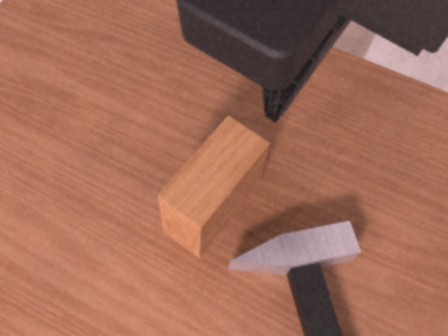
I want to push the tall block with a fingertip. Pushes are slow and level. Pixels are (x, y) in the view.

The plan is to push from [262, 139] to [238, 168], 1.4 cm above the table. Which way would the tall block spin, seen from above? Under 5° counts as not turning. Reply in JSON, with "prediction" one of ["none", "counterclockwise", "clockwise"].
{"prediction": "none"}
